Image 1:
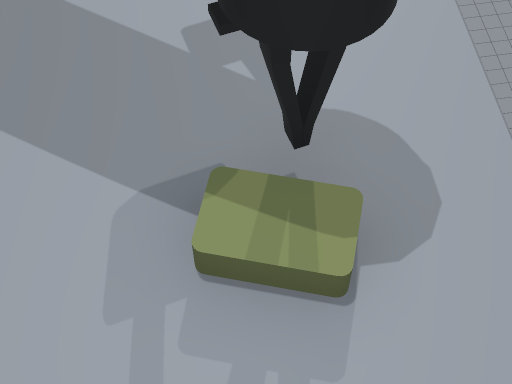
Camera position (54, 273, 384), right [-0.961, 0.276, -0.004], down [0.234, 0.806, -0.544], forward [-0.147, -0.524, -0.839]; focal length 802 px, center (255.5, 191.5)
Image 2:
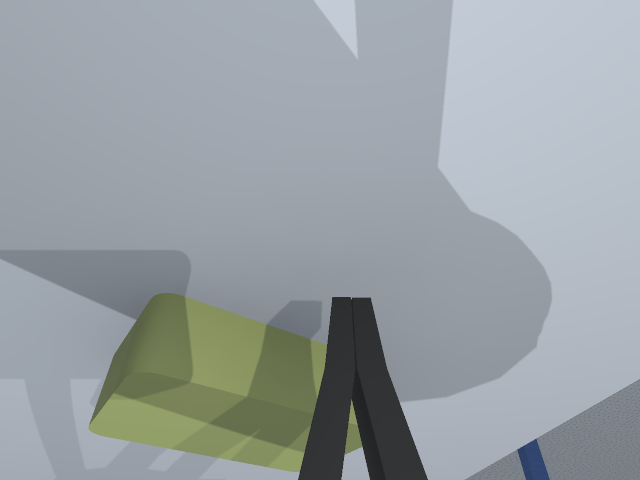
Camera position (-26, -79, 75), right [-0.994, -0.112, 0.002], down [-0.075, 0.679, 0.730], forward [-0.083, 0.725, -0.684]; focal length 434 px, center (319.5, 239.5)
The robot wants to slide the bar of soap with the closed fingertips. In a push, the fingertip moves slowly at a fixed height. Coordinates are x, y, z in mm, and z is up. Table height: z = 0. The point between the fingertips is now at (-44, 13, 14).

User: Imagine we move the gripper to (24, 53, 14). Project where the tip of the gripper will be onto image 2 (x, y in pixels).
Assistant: (110, 373)

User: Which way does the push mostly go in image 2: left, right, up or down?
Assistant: left

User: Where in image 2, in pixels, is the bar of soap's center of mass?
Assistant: (242, 396)

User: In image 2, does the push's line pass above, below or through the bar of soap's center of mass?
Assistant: Above it

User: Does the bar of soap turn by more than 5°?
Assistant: Yes
